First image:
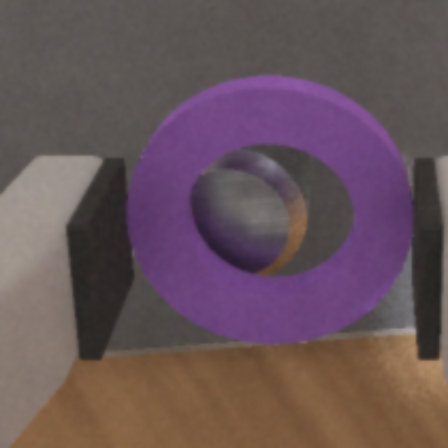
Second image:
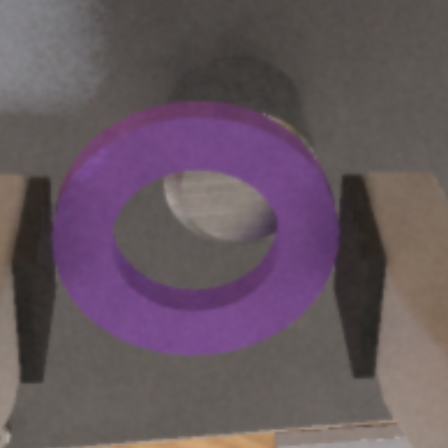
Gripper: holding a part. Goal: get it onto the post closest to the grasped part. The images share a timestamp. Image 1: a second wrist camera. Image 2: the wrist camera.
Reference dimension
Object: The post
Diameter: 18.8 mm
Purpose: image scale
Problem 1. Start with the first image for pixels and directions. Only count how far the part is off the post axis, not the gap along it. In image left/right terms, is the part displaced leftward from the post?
No
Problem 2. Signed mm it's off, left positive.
-4.7 mm
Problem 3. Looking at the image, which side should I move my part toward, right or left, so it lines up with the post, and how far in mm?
Left, 4.7 mm
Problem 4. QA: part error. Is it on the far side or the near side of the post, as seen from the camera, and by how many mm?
Near side, 4.7 mm
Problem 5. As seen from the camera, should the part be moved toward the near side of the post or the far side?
far
